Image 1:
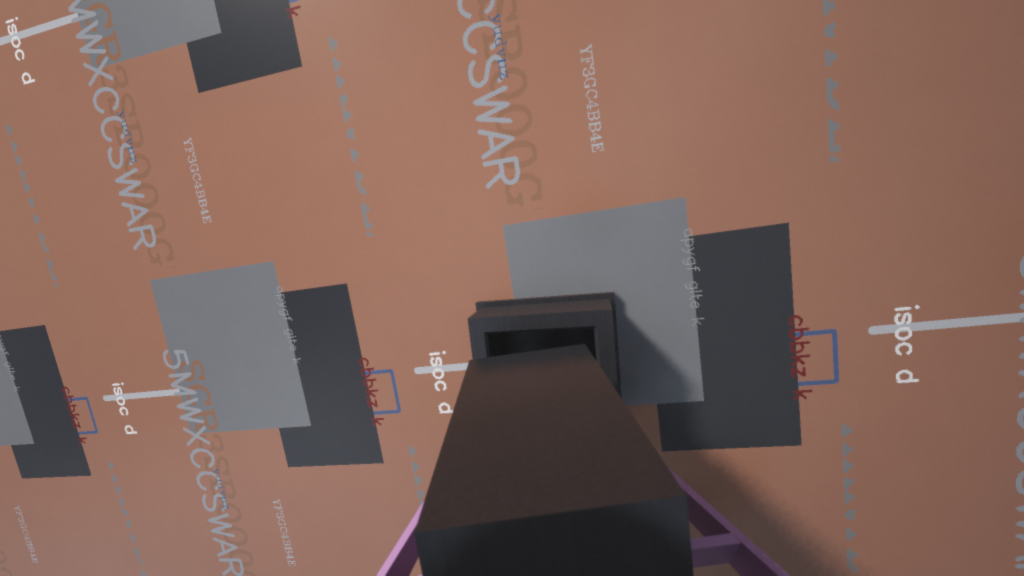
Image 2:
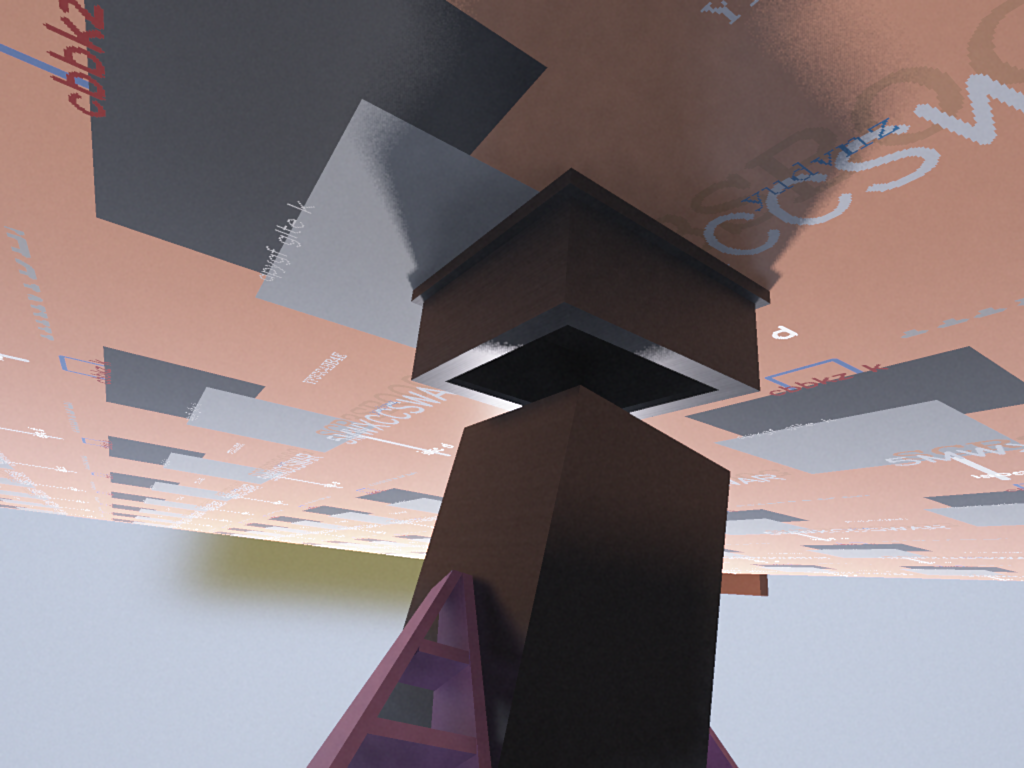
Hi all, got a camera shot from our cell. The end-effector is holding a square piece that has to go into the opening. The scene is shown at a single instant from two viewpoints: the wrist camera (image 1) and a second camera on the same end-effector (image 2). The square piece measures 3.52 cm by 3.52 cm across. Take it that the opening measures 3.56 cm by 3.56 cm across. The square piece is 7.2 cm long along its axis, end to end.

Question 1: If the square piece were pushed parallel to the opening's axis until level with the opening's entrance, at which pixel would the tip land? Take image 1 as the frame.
(539, 390)
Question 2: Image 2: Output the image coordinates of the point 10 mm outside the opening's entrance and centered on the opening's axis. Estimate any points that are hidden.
(573, 435)
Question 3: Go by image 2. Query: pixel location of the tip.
(589, 448)
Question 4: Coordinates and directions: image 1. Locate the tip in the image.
(534, 406)
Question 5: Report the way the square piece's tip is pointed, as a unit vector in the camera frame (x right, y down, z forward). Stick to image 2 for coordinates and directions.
[0.24, -0.87, 0.43]
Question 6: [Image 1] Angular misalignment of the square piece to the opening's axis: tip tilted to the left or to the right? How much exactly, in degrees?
left, 9.9 deg
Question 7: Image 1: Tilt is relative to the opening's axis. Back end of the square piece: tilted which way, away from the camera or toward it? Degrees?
Toward the camera, 3.9°
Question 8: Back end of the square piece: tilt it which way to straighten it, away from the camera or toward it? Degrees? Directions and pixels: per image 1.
Away from the camera, 3.9°
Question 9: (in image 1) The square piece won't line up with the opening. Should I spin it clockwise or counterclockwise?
Spin it 2.2° clockwise.
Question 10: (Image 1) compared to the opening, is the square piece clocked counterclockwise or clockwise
counterclockwise
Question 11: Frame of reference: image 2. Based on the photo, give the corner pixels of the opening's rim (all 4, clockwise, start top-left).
(451, 381), (568, 328), (711, 389), (581, 423)
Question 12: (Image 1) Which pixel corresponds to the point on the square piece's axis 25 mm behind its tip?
(540, 449)
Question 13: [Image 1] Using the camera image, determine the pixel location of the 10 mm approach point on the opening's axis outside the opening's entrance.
(540, 395)
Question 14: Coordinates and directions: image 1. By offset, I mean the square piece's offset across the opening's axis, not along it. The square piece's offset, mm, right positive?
-1 mm
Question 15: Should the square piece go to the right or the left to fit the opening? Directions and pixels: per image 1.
It should go to the right.
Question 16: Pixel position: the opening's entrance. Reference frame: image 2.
(576, 385)
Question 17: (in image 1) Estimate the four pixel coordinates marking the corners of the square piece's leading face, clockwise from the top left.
(469, 359), (584, 343), (597, 451), (486, 467)
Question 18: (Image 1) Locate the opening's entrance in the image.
(544, 383)
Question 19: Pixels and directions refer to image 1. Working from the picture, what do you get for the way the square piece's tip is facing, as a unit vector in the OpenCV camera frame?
[-0.01, -0.14, 0.99]
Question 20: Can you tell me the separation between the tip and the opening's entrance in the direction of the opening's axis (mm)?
12 mm
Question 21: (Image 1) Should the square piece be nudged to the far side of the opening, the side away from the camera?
No
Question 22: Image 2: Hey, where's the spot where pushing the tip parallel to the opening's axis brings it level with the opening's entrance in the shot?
(592, 385)
